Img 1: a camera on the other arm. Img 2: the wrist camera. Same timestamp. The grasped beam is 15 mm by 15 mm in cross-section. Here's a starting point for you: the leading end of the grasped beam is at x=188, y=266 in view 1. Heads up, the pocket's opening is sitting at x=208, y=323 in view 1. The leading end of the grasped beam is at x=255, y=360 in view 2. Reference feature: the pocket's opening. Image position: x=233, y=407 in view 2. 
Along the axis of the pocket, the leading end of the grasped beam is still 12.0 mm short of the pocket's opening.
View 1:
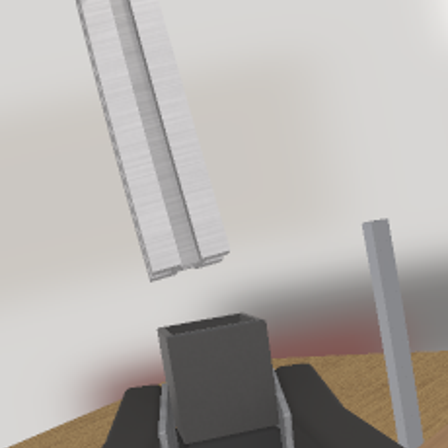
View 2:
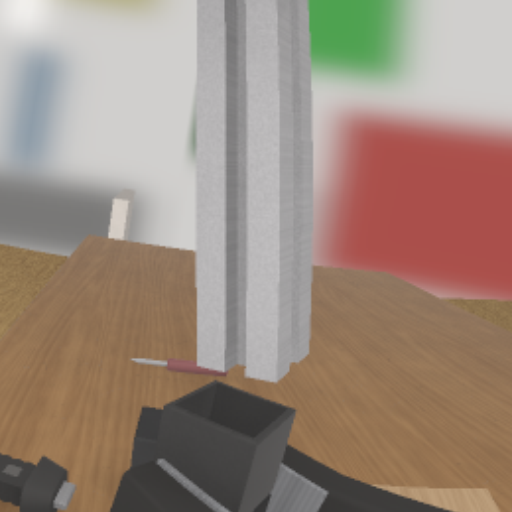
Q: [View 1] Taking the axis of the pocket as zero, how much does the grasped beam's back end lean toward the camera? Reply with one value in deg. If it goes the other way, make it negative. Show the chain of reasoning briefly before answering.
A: If it were straight, the grasped beam would be seen about 88° from end-on
It's seen about 97° from end-on
Its back end leans 97 - 88 = 9° away from the camera, so its tip points toward the camera
=> -9
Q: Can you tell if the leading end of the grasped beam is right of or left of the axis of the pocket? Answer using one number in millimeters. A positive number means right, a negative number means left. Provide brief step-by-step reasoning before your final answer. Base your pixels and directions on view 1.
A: Tip at x=188, y=266, pocket at x=208, y=323
Gap along the axis ≈ 12.0 mm
Pushed straight in, it lands at x=198, y=327
Its miss has a component of 10.6 px left
Scale that way ≈ 5.02 px/mm
Offset = 10.6 / 5.02 = 2.1 mm
=> -2.1
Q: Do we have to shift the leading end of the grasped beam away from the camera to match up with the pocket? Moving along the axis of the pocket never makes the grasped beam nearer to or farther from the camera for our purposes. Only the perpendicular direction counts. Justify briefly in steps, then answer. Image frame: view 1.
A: View 1: tip at x=188, y=266, pocket at x=208, y=323
View 2: tip at x=255, y=360, pocket at x=233, y=407
Let g be the gap along the axis, d the offset away from view 1's camera, and s the offset to the right in view 1
s ≈ -2.1 mm
In view 1 it looks 11.6 mm out along the axis: 0.99 g + 0.11 d = 11.6
In view 2 it looks 1.8 mm across the axis (right is positive): -0.87 d + 0.5 s = 1.8
Solving: g = 12.1 mm, d = -3.3 mm
=> Yes
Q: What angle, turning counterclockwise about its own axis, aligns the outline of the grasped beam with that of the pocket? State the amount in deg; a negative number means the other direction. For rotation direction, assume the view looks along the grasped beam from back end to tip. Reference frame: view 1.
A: +1
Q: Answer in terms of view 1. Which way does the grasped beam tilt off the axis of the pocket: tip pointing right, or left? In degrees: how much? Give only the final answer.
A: Right, 8°
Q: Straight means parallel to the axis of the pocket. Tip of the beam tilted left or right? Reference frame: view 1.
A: Right
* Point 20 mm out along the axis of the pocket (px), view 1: x=193, y=225
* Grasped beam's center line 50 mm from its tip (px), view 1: x=125, y=40
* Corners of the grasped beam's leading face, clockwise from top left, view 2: x=197, y=365, x=238, y=341, x=309, y=353, x=276, y=382
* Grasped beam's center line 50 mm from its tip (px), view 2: x=256, y=78
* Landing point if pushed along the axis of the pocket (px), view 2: x=241, y=417
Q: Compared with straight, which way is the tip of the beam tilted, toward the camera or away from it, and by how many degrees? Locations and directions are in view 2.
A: Away from the camera, 3°
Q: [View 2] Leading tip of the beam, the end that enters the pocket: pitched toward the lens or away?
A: Away
